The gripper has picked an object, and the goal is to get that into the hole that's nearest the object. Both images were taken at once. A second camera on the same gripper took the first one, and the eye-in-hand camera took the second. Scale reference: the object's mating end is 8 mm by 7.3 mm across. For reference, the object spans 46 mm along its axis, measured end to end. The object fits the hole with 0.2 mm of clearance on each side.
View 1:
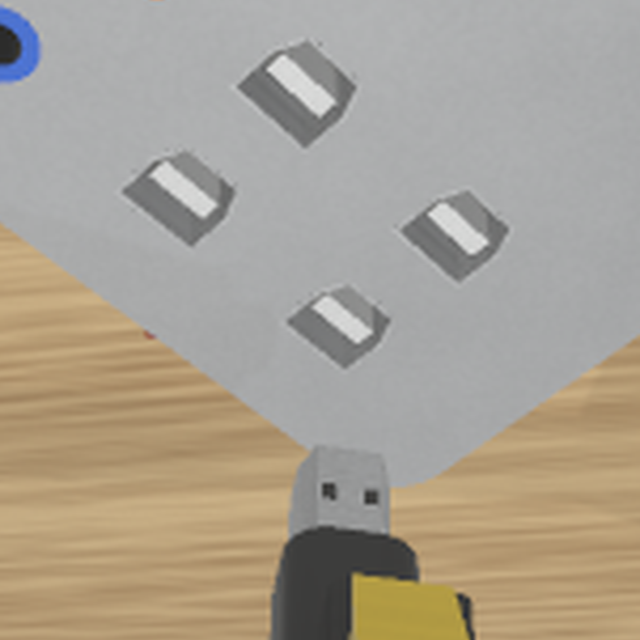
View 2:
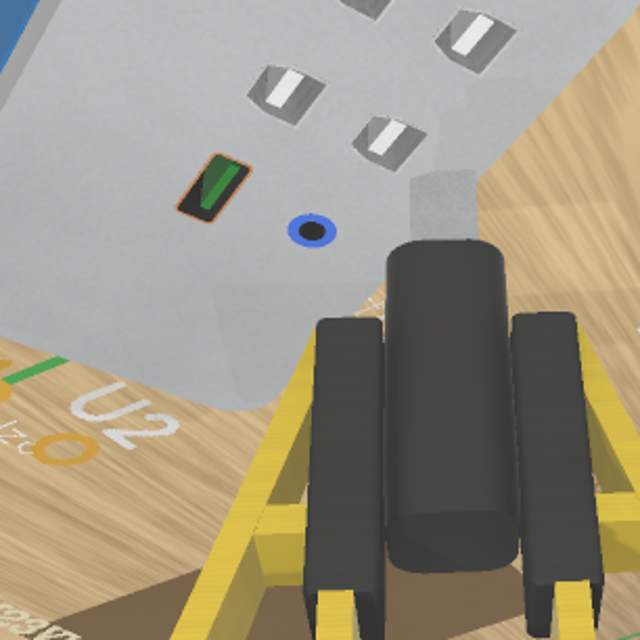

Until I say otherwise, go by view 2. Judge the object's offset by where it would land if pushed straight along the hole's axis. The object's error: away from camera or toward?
Away from the camera.
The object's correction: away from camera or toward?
Toward the camera.
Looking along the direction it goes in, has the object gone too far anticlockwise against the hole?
Yes
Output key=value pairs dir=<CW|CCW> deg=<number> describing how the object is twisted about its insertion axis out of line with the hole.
dir=CCW deg=34
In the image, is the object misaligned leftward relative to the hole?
Yes
